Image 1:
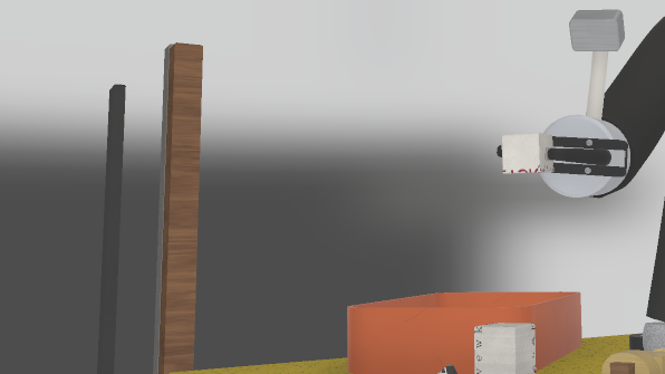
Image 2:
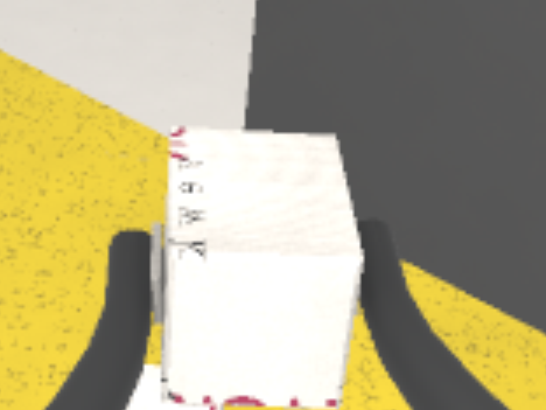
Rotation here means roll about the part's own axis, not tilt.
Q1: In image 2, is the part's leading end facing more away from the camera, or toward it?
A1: Away
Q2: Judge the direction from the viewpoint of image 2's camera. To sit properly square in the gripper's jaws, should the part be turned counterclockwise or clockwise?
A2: Counterclockwise
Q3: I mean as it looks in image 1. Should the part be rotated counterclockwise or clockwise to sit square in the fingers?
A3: Clockwise
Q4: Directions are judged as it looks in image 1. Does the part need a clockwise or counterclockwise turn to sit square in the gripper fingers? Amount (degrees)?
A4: Clockwise, 6°
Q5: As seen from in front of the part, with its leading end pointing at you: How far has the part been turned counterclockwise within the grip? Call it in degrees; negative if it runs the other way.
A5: 6
